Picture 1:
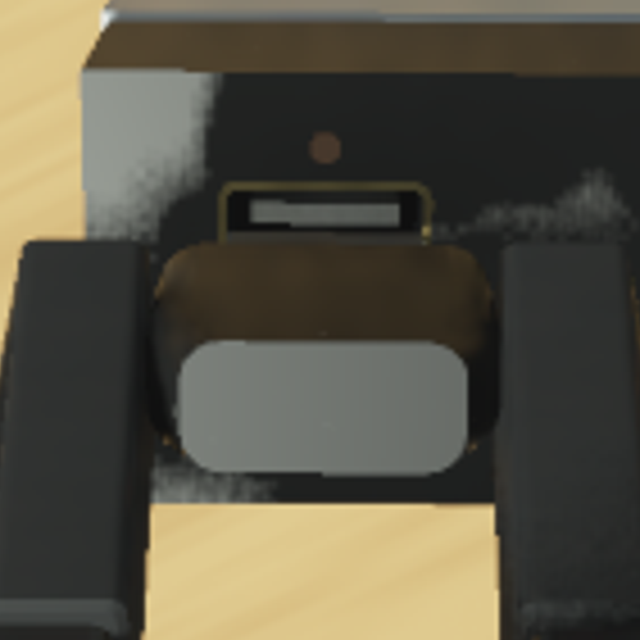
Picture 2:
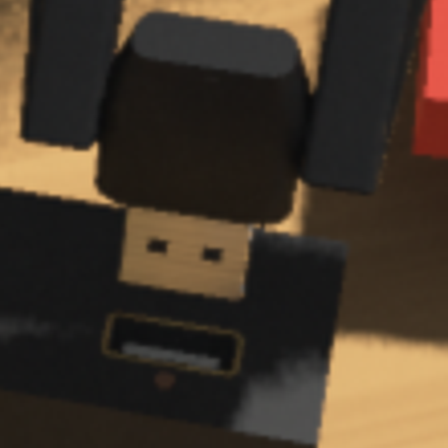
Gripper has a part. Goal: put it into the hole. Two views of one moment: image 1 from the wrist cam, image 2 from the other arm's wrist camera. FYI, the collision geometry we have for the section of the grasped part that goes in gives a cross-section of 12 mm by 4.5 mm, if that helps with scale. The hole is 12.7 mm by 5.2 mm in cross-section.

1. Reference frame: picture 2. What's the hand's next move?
It's lined up and straight, so slide it straight in.
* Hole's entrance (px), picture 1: [325, 229]
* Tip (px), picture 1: [324, 267]
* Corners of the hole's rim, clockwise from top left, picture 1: [226, 189], [424, 190], [422, 270], [227, 268]
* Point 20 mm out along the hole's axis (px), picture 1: [324, 308]
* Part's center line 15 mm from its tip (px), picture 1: [324, 331]
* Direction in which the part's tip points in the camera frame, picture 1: [0.00, -0.33, 0.94]
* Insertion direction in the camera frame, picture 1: [0.01, -0.33, 0.94]
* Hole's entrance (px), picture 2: [172, 344]
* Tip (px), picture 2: [182, 276]
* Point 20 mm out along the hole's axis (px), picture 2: [193, 199]
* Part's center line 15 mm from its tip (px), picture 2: [198, 163]
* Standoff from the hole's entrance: 9.5 mm
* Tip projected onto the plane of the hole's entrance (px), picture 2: [172, 342]
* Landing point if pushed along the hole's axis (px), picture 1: [325, 232]
